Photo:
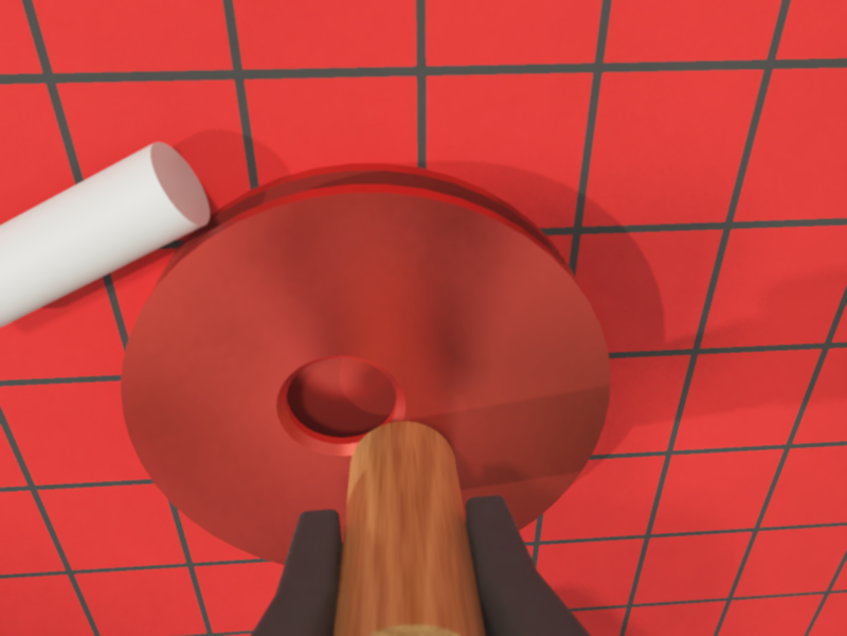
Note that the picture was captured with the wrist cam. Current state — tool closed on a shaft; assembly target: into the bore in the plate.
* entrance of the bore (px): (341, 408)
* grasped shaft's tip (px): (403, 467)
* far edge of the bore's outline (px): (343, 449)
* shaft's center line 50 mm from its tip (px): (408, 621)
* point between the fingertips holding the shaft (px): (404, 540)
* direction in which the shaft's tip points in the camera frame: [-0.05, -0.34, 0.94]
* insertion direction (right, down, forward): [-0.07, -0.53, 0.85]
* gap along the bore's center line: 2.9 mm
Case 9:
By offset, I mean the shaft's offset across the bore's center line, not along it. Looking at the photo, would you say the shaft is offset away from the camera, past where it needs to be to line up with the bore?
Yes
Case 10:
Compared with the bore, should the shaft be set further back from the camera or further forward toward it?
Further forward
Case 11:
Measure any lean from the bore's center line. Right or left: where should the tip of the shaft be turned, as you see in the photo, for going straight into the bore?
left
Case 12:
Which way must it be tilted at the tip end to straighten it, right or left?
left
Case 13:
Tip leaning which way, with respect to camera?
Away from the camera.
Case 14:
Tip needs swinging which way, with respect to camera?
Toward the camera.
